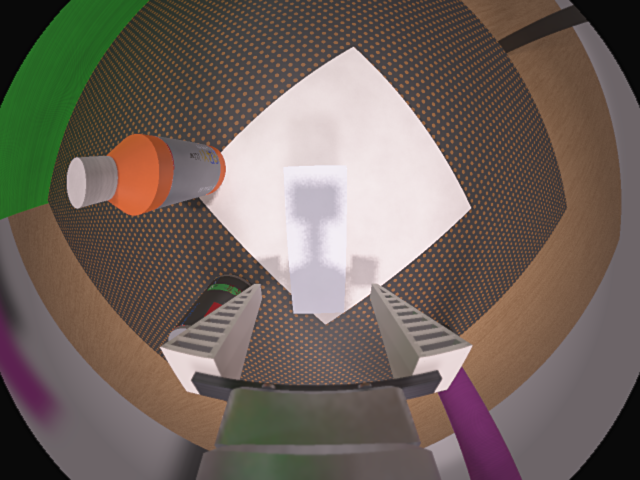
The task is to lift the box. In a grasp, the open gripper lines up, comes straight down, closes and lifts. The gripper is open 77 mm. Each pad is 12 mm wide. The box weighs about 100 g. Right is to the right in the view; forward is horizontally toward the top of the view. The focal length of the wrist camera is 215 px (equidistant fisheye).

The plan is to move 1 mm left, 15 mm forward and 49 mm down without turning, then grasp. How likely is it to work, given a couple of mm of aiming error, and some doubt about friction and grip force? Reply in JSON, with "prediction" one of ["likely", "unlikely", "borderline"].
{"prediction": "borderline"}

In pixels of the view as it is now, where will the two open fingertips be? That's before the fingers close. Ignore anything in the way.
(271, 247) and (358, 247)

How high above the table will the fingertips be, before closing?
57 mm

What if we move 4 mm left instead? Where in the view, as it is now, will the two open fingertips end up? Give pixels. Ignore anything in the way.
(255, 291) and (364, 291)

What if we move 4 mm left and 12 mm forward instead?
(254, 276) and (367, 276)
